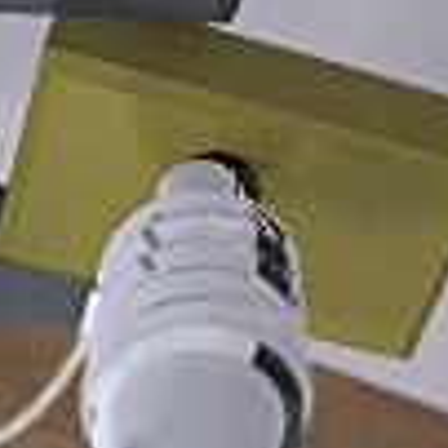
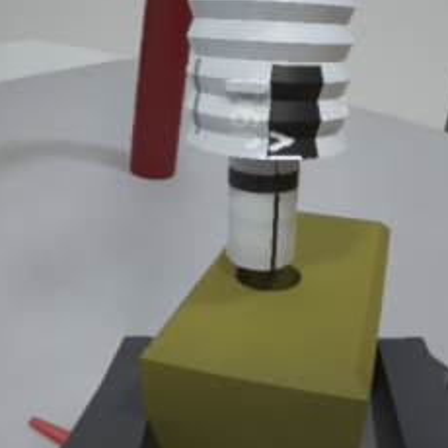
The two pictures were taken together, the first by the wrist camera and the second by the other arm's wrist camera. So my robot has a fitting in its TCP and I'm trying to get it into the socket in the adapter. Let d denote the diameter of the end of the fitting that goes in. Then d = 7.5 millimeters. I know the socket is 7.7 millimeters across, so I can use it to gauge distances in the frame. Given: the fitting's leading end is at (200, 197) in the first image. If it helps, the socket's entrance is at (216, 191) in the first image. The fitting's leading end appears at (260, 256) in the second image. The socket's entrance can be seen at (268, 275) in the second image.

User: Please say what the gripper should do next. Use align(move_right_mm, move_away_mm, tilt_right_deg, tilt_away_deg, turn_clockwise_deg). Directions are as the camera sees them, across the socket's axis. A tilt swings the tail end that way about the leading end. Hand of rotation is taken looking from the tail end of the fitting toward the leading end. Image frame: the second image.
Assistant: align(1.0, 1.4, 0, 0, 0)

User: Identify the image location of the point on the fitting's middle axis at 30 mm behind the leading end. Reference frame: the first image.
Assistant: (195, 427)

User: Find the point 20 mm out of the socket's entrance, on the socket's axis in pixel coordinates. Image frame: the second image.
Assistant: (276, 104)

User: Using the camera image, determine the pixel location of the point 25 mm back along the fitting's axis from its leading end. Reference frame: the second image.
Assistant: (270, 27)

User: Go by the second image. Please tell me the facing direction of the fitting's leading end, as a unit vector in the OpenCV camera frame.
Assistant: [-0.05, 0.92, 0.39]

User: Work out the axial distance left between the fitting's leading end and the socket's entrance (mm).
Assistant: 3.1 mm

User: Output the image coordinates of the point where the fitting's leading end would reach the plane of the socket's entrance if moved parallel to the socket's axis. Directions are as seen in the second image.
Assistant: (259, 280)

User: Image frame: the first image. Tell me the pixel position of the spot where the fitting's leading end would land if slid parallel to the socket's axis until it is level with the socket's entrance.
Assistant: (201, 179)

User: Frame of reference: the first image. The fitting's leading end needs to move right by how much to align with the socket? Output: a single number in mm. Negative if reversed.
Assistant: 1.3

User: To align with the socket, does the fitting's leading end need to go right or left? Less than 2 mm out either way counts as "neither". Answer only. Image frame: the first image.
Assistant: neither
